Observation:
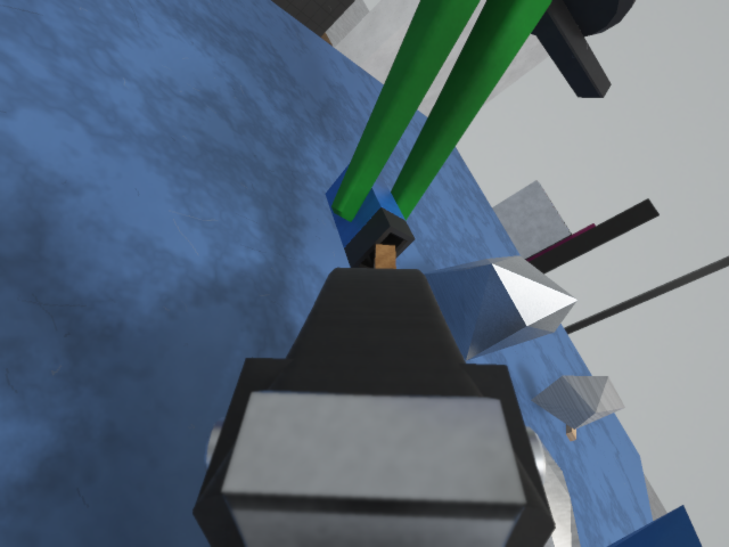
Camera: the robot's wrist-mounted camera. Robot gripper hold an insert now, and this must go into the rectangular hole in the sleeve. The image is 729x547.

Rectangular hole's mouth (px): (382, 253)
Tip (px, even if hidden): (383, 261)
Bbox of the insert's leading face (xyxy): [374, 245, 392, 277]
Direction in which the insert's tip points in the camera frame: [0.04, -0.60, 0.80]
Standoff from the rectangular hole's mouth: 1.4 mm
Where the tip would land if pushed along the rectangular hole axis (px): (381, 258)

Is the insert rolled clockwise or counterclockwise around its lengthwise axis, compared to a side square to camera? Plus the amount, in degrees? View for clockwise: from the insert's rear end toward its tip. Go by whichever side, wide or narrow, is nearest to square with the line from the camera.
5.6° clockwise

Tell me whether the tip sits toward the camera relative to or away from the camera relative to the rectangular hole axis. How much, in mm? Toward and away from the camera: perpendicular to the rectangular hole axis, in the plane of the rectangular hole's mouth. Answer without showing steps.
1.4 mm away

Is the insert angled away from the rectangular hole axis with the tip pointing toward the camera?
No

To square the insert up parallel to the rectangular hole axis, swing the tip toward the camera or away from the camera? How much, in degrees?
14.6° toward

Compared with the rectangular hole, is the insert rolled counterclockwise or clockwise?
Counterclockwise

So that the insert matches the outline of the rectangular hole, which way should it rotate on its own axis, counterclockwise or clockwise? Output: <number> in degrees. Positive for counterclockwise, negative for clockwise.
-35.3

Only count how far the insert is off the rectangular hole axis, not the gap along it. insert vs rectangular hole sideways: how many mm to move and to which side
0.7 mm, right

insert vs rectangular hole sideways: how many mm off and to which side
0.7 mm, left

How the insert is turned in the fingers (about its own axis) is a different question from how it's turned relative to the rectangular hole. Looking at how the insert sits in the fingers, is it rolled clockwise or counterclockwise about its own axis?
Clockwise

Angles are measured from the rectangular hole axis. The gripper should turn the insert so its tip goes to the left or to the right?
So the tip goes to the left.

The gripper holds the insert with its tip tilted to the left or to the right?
The tip is tilted to the right.
